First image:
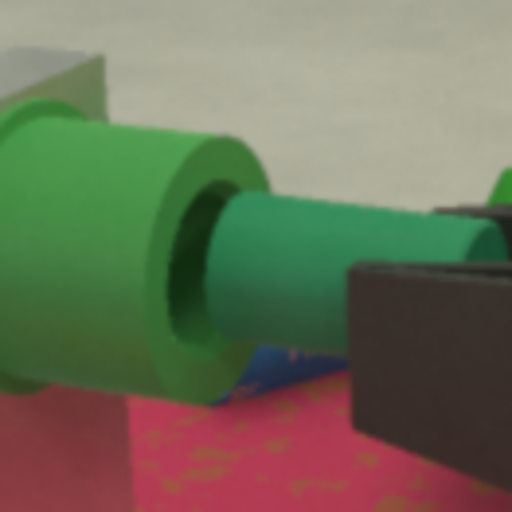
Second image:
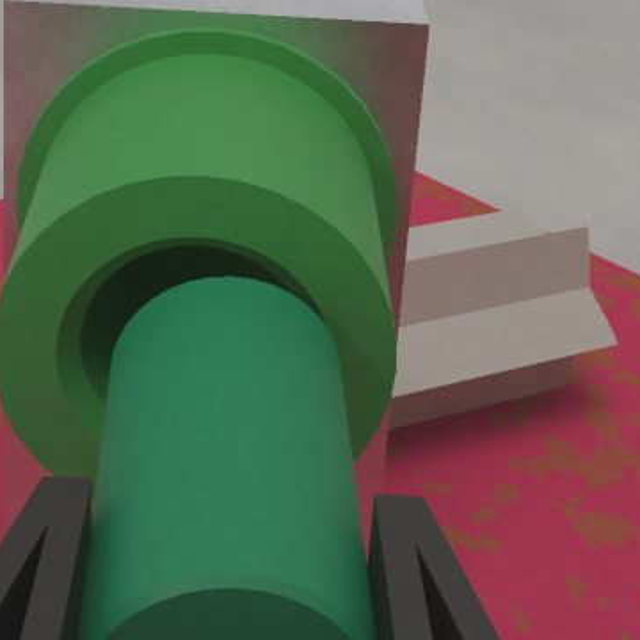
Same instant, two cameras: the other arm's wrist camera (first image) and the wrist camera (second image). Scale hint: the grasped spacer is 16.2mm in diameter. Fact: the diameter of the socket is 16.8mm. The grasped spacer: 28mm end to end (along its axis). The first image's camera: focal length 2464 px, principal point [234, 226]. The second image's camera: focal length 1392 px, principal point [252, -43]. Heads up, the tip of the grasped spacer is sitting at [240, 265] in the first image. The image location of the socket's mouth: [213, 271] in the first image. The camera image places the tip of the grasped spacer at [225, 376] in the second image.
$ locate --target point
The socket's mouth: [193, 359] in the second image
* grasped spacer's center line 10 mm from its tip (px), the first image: [325, 277]
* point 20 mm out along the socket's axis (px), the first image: [382, 293]
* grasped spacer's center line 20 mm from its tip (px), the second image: [226, 592]
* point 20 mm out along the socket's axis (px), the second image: [176, 559]
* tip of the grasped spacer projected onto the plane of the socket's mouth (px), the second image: [226, 359]
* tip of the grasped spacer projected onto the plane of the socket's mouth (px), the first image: [224, 263]

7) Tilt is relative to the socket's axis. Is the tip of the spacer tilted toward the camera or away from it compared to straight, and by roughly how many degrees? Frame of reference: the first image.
Toward the camera, 2°

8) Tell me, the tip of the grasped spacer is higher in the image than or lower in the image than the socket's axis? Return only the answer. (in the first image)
higher

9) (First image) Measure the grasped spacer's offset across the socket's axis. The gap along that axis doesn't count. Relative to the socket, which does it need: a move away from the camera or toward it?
toward
